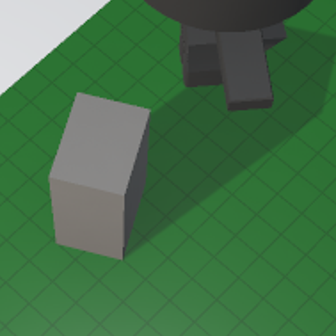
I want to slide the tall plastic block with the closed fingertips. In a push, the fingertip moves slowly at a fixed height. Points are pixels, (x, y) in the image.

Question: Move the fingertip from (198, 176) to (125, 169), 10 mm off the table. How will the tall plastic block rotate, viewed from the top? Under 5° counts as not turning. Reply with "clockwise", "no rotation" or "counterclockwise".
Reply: counterclockwise
